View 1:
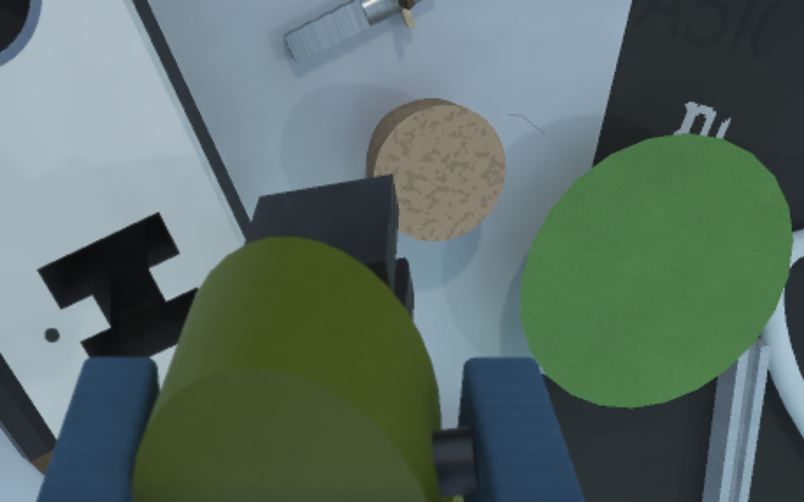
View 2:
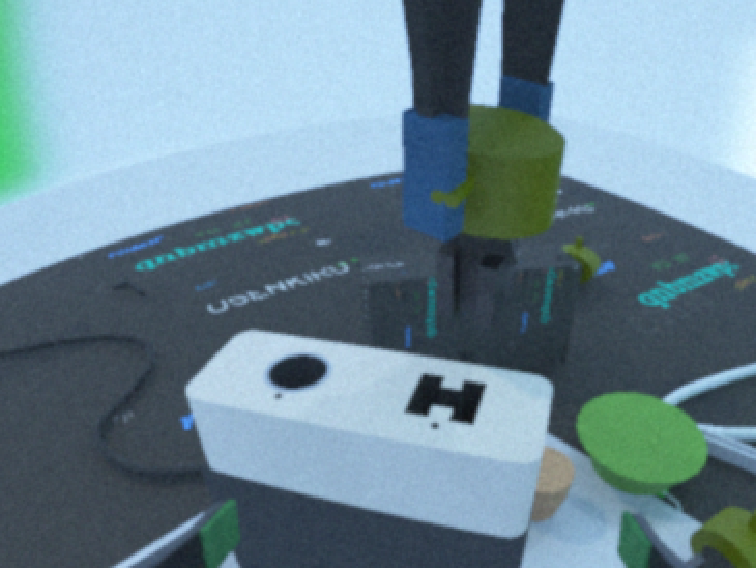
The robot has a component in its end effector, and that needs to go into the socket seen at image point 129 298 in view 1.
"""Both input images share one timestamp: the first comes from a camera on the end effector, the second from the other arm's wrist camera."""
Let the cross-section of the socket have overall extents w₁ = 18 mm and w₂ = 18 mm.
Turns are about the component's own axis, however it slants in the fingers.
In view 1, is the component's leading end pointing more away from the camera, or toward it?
away
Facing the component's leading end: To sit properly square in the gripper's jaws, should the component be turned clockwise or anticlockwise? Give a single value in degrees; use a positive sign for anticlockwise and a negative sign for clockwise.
+12
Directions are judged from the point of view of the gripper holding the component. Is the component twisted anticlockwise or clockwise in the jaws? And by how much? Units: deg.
anticlockwise, 12°
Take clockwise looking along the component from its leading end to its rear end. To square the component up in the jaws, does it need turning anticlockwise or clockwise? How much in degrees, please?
anticlockwise, 12°
